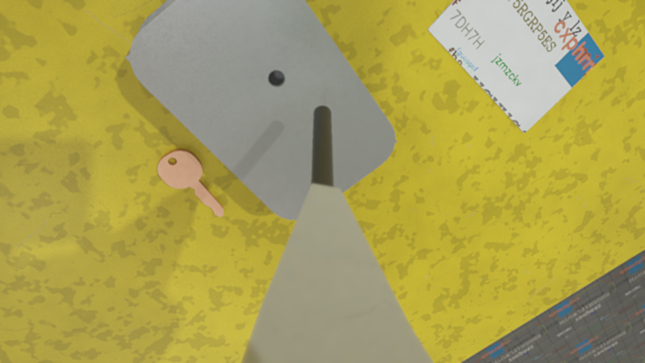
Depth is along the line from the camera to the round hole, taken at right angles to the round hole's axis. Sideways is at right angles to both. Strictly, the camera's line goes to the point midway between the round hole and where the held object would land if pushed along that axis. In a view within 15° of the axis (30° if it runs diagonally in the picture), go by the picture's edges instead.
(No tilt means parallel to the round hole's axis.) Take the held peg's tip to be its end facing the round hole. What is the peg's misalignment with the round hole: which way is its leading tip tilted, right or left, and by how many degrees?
Right, 14 degrees
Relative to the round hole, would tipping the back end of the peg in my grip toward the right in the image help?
Yes
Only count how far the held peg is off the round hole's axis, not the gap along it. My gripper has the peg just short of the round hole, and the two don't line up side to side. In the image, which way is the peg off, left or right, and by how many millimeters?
Right, 8.6 mm
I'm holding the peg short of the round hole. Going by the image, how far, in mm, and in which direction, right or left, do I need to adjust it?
8.6 mm, left
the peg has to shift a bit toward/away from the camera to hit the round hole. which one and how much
toward, 6.2 mm
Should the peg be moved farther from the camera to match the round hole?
No
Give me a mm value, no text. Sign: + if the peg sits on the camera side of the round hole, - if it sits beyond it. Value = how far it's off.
-6.2
